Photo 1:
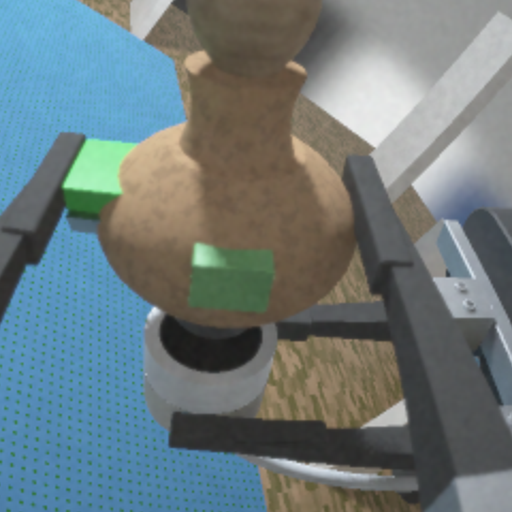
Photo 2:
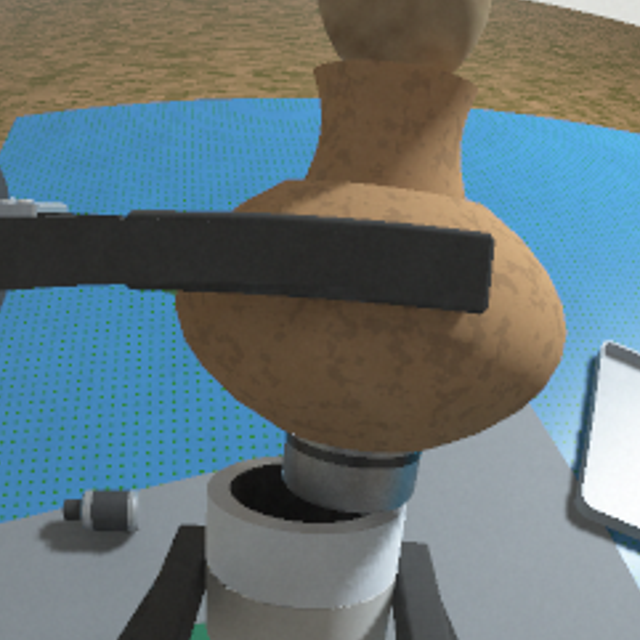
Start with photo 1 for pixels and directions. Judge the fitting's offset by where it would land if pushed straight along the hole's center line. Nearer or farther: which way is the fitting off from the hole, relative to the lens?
Farther

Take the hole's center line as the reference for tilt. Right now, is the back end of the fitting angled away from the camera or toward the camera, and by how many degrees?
Away from the camera, 2 degrees
